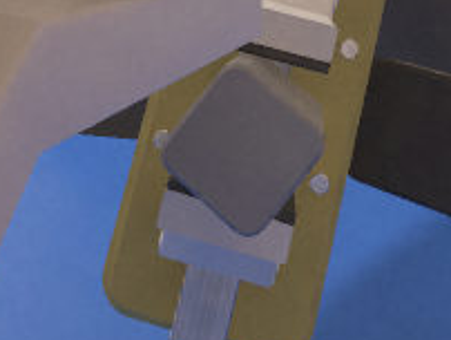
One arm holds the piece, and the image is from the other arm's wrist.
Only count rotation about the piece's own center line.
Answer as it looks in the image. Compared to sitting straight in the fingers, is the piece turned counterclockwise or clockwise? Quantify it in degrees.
clockwise, 25°

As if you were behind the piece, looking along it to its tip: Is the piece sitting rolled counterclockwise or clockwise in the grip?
counterclockwise
